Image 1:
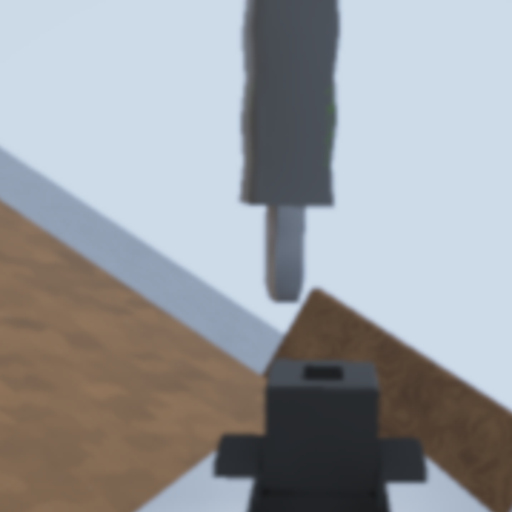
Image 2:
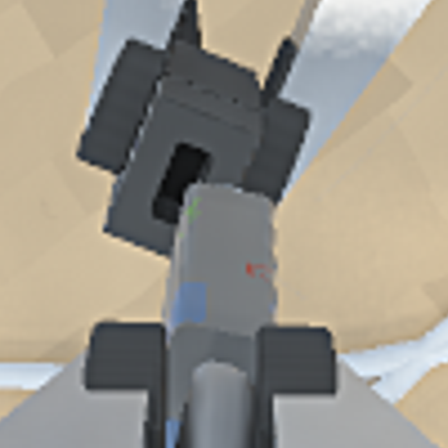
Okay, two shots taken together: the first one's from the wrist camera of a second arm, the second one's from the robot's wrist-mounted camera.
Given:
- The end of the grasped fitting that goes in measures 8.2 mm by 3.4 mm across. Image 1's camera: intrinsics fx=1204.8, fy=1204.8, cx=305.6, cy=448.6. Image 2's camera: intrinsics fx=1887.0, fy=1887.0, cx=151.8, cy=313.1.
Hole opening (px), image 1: [322, 372]
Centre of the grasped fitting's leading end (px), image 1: [282, 300]
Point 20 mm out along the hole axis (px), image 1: [327, 194]
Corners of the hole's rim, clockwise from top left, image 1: [303, 365], [342, 366], [343, 381], [301, 380]
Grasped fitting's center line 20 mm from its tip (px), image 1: [287, 115]
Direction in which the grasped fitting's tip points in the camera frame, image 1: [-0.03, 0.97, 0.22]
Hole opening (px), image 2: [181, 185]
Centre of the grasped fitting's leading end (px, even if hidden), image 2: [221, 217]
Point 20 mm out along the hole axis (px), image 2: [177, 235]
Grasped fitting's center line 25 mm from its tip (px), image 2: [217, 293]
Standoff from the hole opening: 8 mm
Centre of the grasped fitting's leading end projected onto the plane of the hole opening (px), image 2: [222, 197]
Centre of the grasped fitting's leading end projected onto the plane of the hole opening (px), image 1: [281, 372]
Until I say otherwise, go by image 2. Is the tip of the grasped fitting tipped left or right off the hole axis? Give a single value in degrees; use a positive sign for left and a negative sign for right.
-1
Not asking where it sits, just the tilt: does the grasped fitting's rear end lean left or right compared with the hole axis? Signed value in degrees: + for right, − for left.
-1
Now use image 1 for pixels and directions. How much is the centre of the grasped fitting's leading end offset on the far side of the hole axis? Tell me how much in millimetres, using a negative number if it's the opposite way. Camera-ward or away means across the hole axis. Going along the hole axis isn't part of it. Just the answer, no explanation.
0
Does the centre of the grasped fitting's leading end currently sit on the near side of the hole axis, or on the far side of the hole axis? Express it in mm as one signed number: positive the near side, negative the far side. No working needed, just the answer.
0
